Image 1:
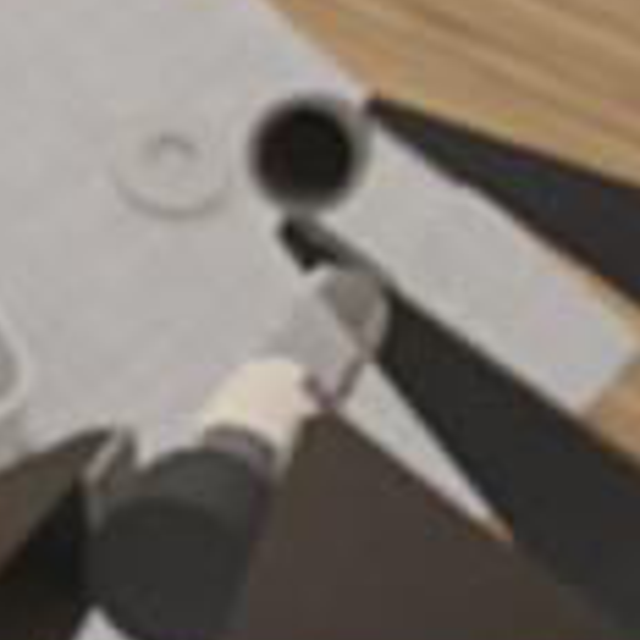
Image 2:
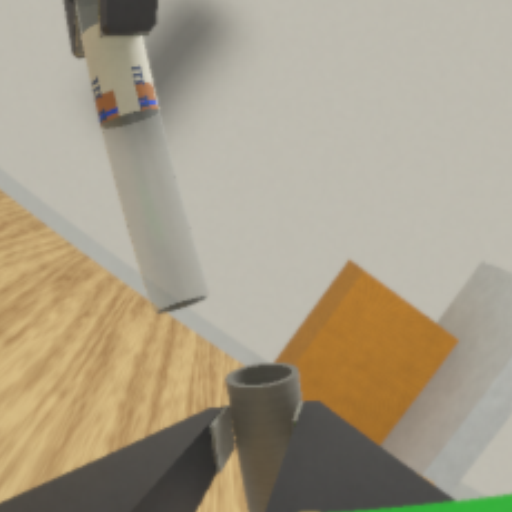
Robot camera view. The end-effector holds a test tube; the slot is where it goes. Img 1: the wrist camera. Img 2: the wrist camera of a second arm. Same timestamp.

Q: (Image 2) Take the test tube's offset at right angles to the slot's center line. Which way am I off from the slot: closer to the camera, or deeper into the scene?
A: Closer to the camera.
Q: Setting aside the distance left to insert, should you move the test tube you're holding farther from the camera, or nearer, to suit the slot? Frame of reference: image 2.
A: Farther
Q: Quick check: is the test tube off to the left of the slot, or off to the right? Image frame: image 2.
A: It's off to the left.
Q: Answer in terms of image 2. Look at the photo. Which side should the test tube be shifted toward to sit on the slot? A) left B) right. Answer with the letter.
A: B
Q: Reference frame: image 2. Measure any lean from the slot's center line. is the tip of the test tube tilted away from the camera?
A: no
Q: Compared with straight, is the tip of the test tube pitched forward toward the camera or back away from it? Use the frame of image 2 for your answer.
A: The tip is pitched forward toward the camera.
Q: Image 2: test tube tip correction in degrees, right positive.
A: -10
